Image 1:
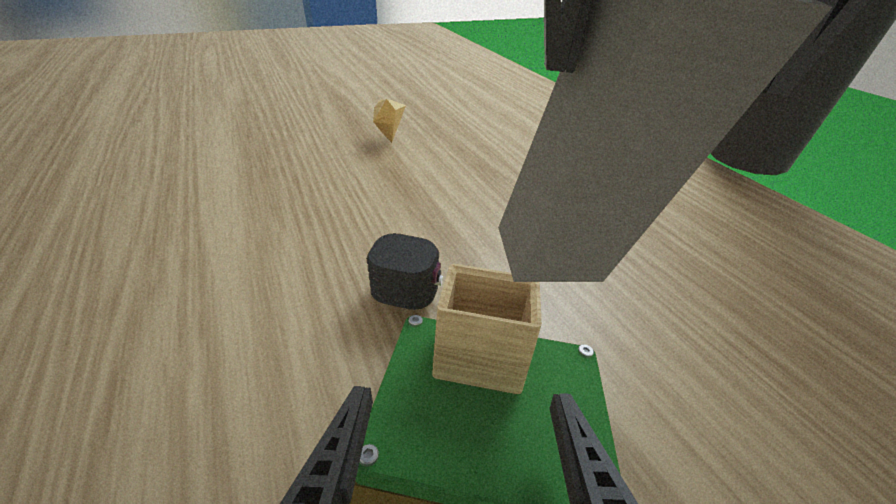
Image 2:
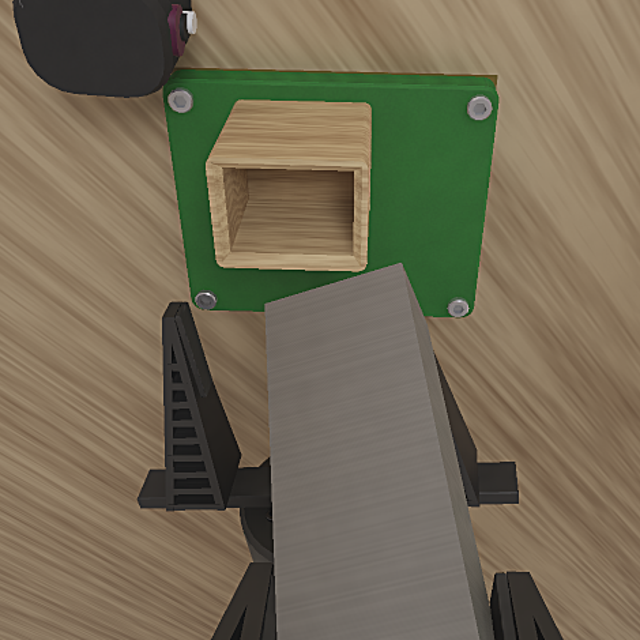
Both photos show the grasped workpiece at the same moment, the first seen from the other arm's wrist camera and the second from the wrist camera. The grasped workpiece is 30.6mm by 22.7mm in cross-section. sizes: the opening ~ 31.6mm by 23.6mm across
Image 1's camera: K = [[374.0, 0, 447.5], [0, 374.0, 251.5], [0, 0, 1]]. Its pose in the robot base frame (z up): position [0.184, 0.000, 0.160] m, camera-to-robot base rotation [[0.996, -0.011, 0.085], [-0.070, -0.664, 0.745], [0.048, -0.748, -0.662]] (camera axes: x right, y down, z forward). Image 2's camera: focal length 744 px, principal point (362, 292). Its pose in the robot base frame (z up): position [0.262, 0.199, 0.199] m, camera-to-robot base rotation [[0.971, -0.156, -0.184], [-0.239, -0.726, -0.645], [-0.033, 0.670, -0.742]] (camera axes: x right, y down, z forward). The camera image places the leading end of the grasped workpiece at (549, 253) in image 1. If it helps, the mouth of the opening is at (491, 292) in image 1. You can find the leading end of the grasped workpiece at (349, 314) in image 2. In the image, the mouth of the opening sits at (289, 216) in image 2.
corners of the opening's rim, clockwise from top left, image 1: (456, 268), (531, 280), (532, 319), (447, 305)
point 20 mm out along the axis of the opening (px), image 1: (499, 250)
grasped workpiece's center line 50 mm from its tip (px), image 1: (630, 116)
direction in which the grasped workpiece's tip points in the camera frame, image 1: [-0.17, 0.64, 0.75]
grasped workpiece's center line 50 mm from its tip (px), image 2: (377, 530)
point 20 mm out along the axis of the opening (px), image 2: (279, 259)
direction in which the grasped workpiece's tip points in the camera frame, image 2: [-0.11, -0.75, 0.66]
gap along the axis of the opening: 27.4 mm
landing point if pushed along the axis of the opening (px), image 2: (354, 250)
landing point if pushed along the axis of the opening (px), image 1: (532, 314)
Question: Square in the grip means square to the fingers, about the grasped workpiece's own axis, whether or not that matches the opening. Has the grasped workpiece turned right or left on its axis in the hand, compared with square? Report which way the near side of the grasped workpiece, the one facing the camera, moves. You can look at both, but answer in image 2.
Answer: left
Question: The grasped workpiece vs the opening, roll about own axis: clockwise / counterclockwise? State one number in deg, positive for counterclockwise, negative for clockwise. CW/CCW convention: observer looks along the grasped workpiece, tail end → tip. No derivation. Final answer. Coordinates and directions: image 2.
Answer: +19
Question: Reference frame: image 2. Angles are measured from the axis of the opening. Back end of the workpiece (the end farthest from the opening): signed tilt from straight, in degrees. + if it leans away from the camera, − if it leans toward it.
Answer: 13°
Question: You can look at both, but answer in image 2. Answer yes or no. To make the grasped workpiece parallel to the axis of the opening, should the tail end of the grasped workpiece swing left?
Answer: yes
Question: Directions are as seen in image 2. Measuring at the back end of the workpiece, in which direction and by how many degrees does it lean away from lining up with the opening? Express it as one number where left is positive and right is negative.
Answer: -11°
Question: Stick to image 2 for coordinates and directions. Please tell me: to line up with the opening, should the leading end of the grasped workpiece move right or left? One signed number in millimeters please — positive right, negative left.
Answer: -17.2
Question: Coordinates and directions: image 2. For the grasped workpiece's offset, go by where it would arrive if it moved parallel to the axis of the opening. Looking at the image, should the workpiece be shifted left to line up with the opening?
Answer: Yes
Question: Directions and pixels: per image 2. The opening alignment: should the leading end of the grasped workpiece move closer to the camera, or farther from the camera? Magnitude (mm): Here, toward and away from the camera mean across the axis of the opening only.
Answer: closer, 6.7 mm
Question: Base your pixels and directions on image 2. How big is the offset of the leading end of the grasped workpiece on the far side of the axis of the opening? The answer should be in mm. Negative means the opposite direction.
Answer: +6.7
